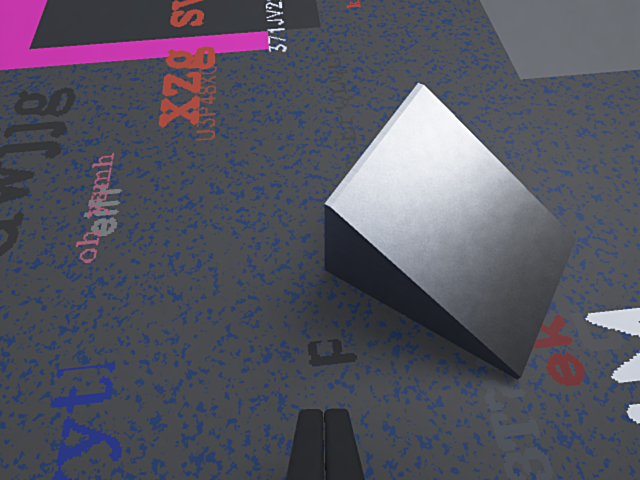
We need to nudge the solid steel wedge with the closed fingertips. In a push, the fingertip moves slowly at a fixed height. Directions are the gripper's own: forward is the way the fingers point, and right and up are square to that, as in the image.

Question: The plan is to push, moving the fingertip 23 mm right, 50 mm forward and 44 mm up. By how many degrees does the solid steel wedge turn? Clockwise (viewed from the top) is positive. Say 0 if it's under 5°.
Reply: 20
